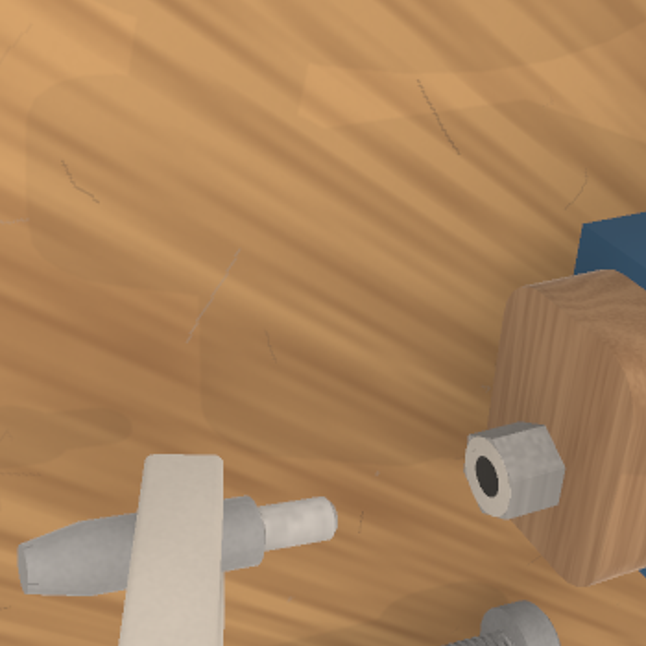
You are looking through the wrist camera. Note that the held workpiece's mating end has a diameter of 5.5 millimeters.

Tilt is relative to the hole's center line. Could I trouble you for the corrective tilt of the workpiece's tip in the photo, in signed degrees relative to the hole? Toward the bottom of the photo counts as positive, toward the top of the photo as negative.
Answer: -5.1°

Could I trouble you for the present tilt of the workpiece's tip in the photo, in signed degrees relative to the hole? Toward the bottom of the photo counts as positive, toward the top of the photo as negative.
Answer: +5.1°

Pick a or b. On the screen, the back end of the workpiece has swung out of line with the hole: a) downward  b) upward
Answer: b

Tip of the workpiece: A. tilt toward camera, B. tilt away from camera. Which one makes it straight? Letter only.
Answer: A

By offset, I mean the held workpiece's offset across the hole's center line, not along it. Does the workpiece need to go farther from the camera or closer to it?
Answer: Farther from the camera, by 2.0 mm.
